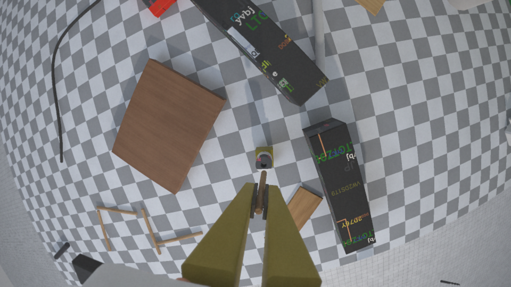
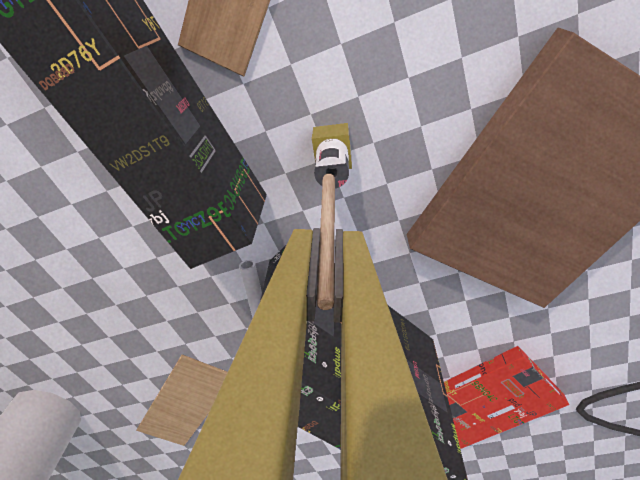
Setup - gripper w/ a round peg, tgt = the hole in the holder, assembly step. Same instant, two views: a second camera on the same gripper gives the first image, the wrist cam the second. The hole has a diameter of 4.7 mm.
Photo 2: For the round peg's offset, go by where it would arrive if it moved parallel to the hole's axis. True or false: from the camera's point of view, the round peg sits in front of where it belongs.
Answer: True
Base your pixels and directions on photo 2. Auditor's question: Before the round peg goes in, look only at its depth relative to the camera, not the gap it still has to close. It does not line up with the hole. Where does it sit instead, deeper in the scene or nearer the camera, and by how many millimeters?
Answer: Nearer the camera, 3.0 mm
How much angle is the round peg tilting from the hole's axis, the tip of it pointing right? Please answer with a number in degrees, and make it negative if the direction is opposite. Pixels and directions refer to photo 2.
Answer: 0
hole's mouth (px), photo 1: (263, 164)
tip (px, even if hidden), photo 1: (264, 172)
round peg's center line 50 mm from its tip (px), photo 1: (260, 198)
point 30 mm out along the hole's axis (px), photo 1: (262, 177)
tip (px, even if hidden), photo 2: (328, 178)
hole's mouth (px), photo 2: (331, 173)
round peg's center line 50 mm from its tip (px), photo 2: (326, 262)
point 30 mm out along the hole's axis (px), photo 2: (330, 211)
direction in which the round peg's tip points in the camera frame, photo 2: [0.02, -0.58, 0.81]
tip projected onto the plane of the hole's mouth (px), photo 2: (329, 166)
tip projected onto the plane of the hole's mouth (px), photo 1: (264, 168)
